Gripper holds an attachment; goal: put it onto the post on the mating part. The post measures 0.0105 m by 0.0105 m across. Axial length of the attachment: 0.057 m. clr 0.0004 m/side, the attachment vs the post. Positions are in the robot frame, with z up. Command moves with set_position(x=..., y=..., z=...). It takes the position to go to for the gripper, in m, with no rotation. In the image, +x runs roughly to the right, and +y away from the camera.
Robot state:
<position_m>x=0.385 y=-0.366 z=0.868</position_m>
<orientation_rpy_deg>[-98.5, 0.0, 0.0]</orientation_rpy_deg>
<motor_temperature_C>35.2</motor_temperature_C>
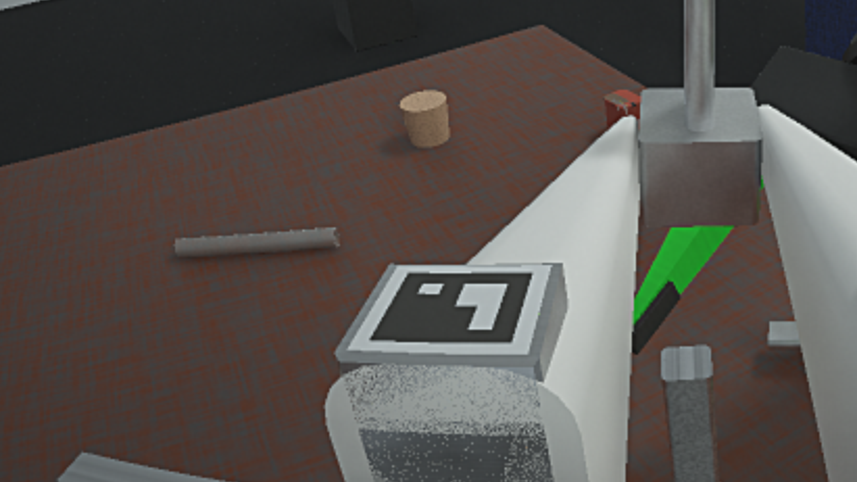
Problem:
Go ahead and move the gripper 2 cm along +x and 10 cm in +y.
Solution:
set_position(x=0.405, y=-0.266, z=0.868)

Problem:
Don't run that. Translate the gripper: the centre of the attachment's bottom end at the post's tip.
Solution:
set_position(x=0.380, y=-0.376, z=0.831)

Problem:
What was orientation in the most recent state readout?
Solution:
[-98.5, 0.0, 0.0]
